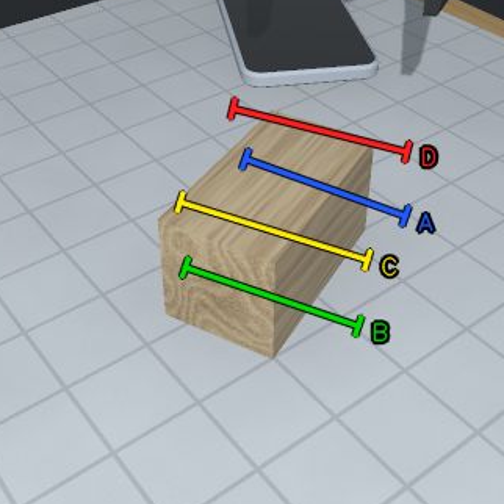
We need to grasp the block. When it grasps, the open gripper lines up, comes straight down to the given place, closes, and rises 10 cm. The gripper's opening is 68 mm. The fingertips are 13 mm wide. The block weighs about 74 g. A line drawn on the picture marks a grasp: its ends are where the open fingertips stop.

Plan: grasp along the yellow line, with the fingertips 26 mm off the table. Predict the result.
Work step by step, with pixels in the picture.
Open fingertips: (180, 202) and (367, 260)
Way in: clear.
The fingers overlap it by 15 mm from their tips.
Width at the pads: 40 mm
Once gripped, the pads press on it head-on.
Weight: about 74 g
Center of mass: (272, 225), 9 mm horizontally from the middle of where it's gripped
The pads can hold that.
Answer: It's held firmly, and lifts cleanly.
